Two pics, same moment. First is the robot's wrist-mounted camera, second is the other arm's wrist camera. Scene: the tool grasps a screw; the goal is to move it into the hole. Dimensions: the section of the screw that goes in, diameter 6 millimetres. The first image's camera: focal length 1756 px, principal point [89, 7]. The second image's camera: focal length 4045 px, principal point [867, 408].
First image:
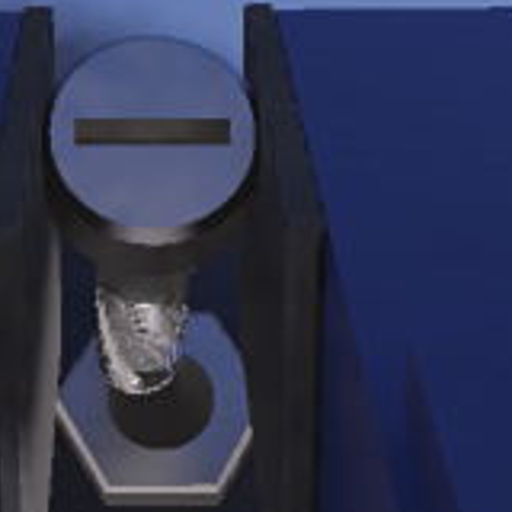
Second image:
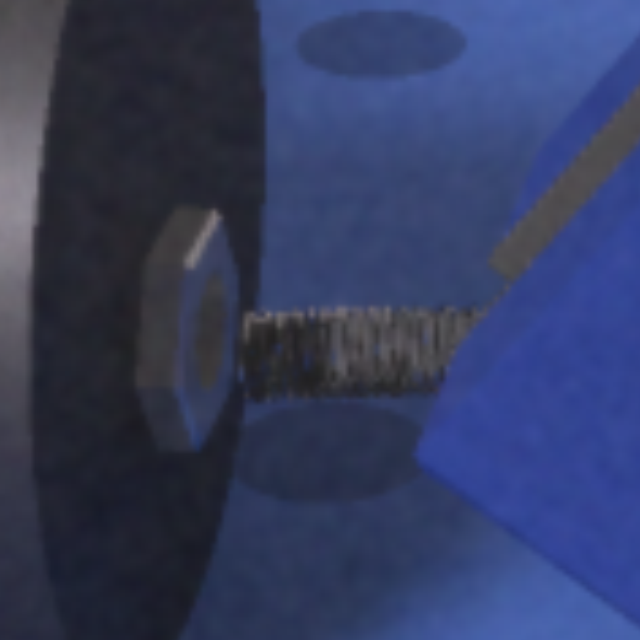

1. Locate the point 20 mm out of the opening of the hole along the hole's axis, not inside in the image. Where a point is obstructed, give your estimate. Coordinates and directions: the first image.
[162, 271]
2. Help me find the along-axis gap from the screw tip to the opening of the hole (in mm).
2 mm
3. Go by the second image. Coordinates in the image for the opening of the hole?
[211, 331]
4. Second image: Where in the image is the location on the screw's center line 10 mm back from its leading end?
[405, 352]
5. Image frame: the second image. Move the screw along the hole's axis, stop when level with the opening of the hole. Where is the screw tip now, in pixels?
[219, 354]
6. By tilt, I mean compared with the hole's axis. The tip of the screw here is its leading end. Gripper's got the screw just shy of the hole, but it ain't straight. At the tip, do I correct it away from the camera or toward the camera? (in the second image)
Toward
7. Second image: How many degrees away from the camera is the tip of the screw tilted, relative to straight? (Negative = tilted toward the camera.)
4.6°
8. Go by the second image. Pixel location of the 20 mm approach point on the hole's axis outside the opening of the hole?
[529, 354]
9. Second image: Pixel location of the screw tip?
[250, 356]
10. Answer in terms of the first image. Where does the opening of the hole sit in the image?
[160, 398]
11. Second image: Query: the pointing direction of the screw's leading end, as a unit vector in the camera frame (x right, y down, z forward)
[-0.99, 0.03, 0.16]
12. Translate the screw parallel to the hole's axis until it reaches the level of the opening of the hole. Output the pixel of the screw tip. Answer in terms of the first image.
[138, 364]
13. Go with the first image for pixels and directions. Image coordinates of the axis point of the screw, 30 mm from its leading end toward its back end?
[148, 196]
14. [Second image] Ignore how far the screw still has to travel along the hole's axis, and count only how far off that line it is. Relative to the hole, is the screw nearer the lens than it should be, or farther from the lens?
Farther
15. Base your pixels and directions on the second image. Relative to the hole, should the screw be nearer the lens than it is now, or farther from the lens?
Nearer
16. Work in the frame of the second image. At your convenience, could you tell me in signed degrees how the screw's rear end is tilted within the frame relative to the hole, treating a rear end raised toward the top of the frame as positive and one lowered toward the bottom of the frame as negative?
+5.7°
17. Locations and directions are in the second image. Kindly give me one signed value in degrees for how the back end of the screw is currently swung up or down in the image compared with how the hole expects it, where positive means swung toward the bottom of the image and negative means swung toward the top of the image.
-5.7°
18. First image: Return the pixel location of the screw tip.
[138, 353]
